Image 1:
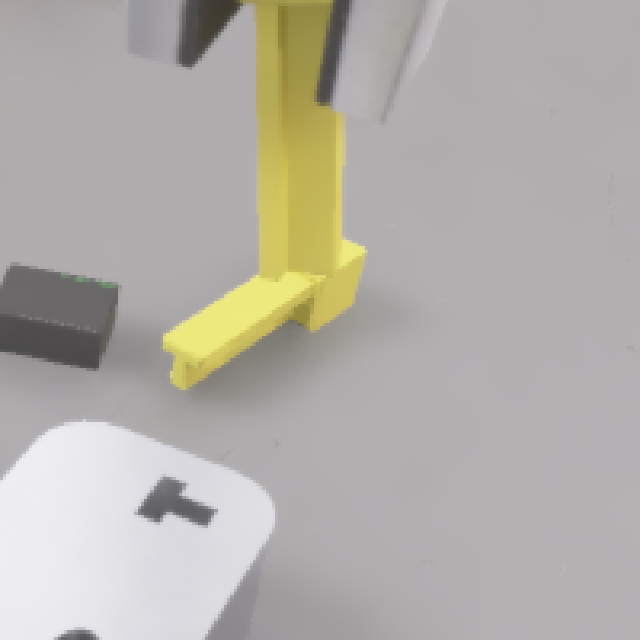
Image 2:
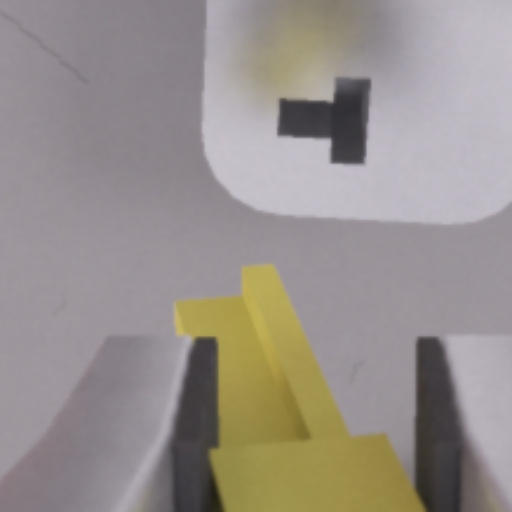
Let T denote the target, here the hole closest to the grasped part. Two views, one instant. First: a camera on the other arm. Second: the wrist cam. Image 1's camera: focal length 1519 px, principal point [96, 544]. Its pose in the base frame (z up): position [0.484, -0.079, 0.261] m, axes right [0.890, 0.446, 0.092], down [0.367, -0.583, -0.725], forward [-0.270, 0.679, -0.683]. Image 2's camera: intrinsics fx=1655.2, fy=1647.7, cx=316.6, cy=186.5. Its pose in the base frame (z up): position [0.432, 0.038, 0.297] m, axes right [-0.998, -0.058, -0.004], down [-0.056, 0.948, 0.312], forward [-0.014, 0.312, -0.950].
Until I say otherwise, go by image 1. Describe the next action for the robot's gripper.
Tilt the grasped part's tail end 11° right and 5° toward the camera, pivoting on its tip. Roll it 3° clockwise, as seen from its tail end. Move the grasped part 11.2 mm left and 5.1 mm toward the camera. Then push it straight in.
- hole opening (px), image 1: [180, 506]
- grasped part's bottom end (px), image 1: [303, 269]
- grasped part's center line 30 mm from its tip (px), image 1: [304, 57]
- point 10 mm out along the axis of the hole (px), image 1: [188, 457]
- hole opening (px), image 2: [322, 120]
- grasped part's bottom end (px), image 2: [223, 310]
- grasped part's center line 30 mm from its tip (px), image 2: [276, 459]
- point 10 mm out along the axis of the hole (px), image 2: [322, 143]
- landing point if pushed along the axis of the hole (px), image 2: [243, 177]
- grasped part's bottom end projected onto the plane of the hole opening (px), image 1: [253, 499]
